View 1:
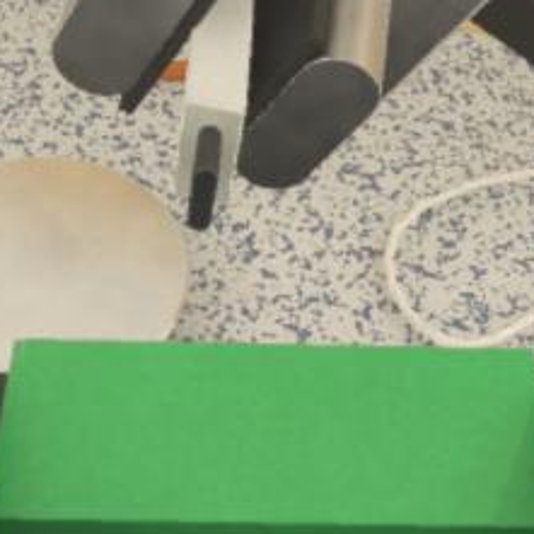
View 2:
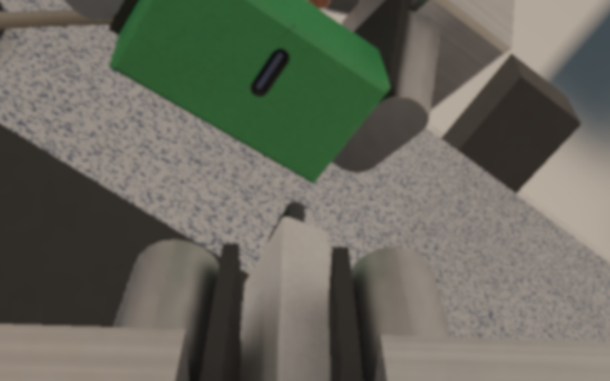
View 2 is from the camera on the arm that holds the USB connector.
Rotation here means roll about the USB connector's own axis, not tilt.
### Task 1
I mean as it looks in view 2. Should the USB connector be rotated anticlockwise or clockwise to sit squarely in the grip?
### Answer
anticlockwise
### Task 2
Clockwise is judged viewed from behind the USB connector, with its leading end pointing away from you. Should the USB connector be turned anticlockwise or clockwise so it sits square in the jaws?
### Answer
anticlockwise
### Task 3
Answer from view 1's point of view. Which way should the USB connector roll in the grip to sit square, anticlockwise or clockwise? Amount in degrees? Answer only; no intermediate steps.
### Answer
clockwise, 23°
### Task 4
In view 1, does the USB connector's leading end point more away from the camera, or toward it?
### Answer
toward
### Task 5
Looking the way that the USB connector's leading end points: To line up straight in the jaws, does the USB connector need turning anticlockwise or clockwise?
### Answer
anticlockwise
